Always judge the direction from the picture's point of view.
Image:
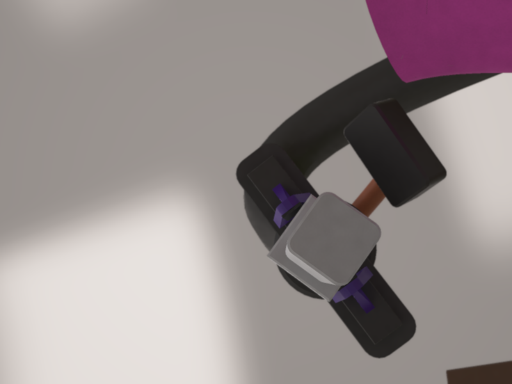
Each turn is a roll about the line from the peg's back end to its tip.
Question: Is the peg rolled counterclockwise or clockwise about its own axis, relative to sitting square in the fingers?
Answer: counterclockwise
